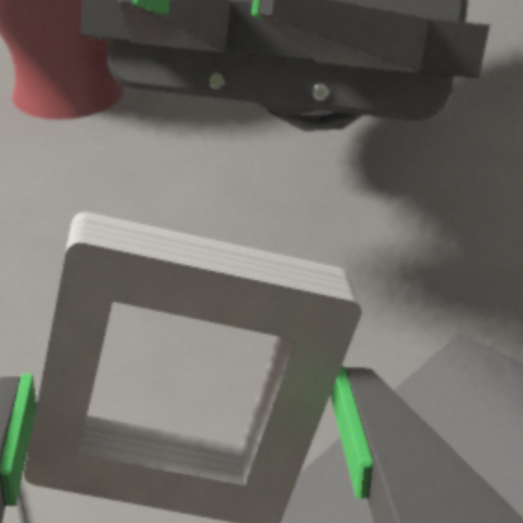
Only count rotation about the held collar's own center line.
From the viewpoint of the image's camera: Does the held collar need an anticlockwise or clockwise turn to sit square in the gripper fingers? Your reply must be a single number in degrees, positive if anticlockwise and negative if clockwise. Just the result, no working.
15
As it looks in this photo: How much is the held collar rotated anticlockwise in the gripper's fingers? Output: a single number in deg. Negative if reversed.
-15
